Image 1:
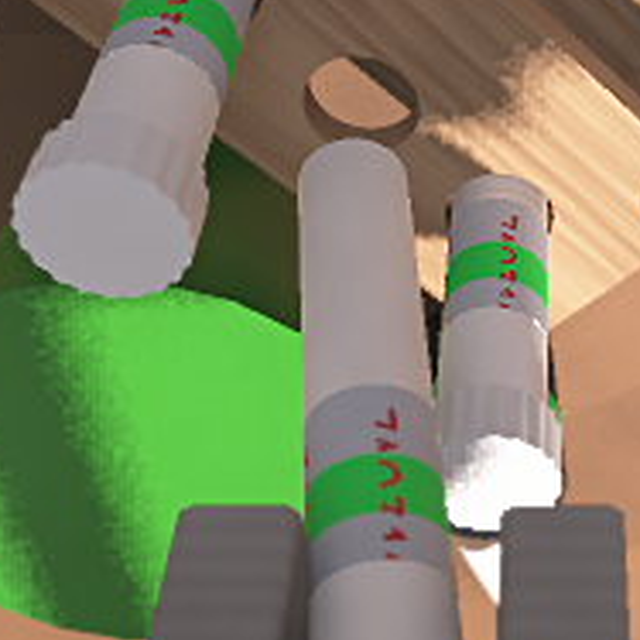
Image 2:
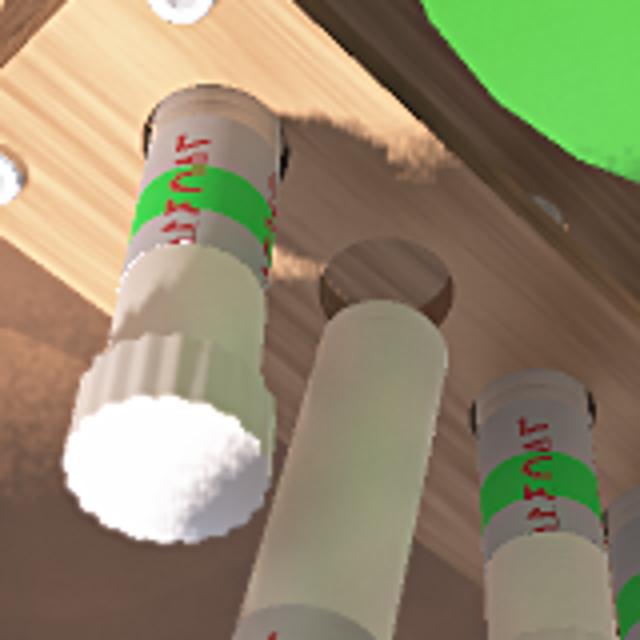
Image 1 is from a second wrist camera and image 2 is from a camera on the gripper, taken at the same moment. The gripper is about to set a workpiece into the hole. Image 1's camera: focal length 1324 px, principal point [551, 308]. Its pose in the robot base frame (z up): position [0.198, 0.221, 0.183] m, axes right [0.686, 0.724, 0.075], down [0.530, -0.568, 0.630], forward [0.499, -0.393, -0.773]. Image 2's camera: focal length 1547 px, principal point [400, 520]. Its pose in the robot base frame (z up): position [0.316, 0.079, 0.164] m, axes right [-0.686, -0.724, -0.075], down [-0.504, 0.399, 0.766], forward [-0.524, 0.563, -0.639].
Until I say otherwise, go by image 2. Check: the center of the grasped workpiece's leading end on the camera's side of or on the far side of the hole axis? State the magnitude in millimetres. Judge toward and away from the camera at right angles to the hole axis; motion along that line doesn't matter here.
2 mm to the camera's side

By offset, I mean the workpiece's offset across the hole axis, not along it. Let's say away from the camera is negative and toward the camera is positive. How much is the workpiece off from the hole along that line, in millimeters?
+2 mm

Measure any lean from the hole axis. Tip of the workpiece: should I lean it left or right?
Left.

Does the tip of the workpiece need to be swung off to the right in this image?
No.
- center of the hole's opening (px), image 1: [361, 106]
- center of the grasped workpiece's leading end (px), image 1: [352, 178]
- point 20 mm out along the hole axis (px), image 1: [341, 215]
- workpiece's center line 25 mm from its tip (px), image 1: [363, 333]
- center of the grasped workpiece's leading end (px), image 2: [386, 345]
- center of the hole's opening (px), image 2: [386, 293]
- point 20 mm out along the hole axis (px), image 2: [385, 429]
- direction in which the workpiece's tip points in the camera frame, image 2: [0.15, -0.71, 0.69]
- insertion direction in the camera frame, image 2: [0.00, -0.72, 0.69]
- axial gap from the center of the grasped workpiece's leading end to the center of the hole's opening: 11 mm
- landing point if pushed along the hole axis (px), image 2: [386, 276]
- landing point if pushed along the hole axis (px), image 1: [362, 121]

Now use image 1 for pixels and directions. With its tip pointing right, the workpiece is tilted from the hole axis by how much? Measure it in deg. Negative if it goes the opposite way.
-8.5

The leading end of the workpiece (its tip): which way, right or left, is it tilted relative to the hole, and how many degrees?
Left, 8.5°
